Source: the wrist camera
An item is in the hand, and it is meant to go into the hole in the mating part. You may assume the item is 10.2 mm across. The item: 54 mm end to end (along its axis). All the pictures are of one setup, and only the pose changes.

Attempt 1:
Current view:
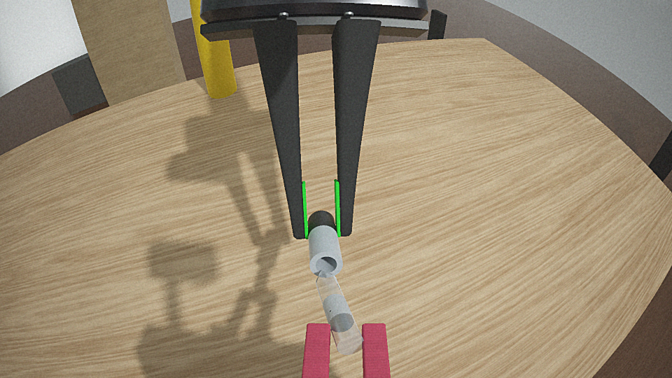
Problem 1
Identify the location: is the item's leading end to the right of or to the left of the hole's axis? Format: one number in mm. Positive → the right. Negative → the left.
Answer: -2

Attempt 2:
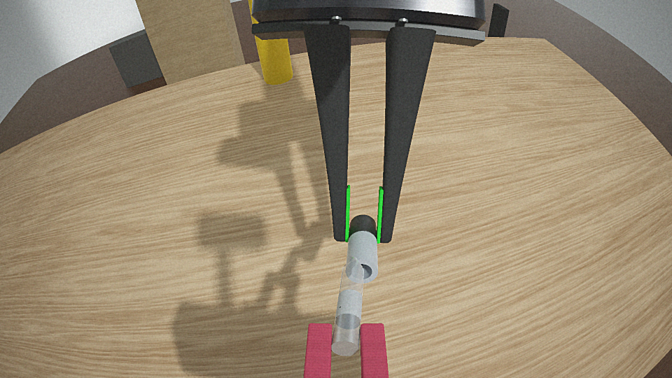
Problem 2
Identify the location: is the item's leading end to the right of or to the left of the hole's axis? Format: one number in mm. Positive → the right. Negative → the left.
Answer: -4

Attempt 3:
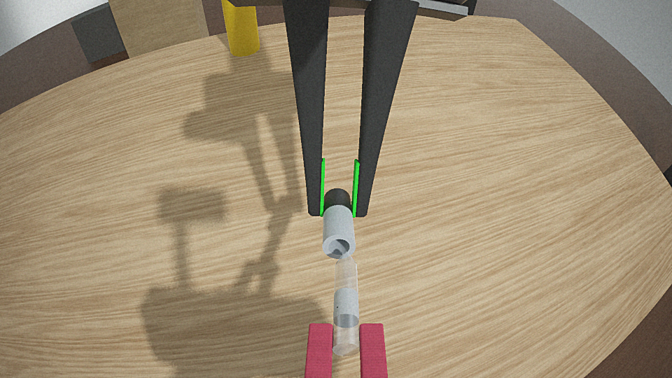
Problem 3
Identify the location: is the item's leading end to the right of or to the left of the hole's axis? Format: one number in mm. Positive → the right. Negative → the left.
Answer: +3

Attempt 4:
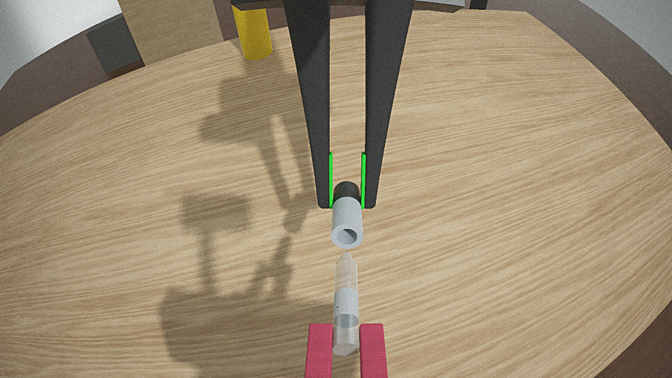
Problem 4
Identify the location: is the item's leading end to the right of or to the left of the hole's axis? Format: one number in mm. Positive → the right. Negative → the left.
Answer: -1

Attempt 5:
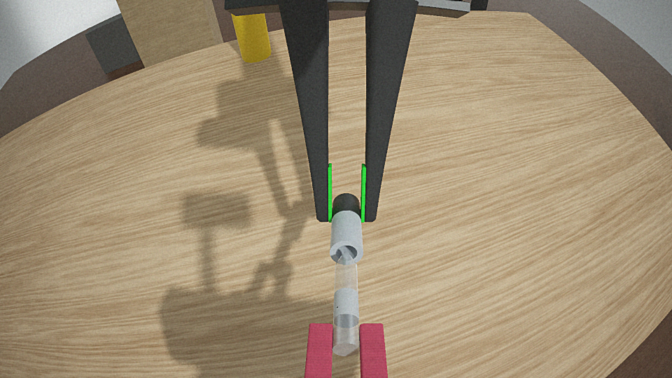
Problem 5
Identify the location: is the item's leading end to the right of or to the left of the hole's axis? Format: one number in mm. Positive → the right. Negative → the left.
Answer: 0

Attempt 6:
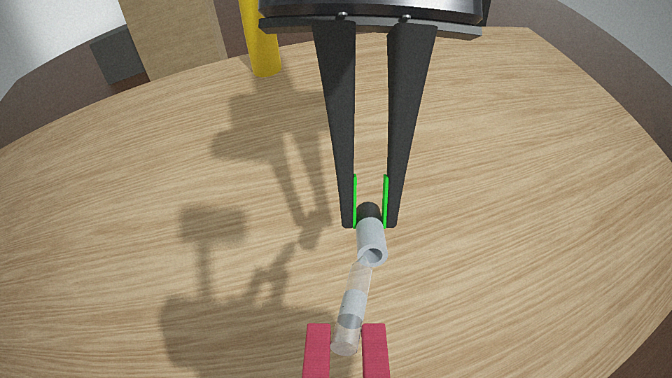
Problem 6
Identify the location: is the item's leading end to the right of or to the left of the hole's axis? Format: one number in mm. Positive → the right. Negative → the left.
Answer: -5

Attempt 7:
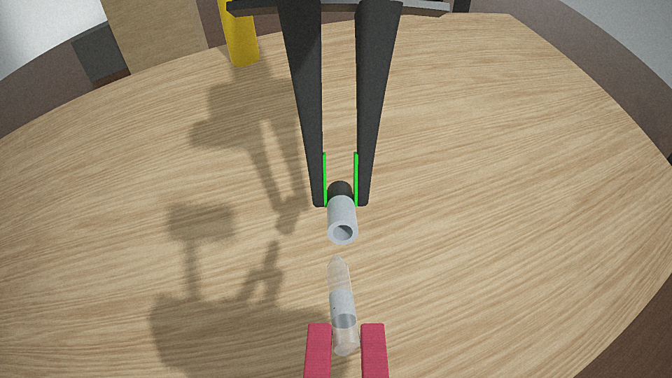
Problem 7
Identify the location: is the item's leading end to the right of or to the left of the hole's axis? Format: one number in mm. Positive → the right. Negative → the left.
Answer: -4

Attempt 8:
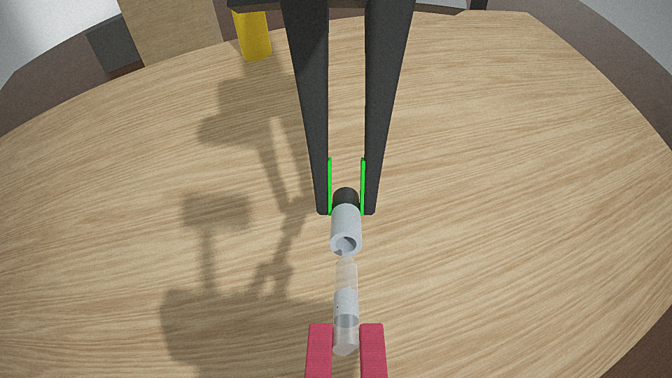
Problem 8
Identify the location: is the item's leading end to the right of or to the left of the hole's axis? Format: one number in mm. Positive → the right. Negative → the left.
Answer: 0
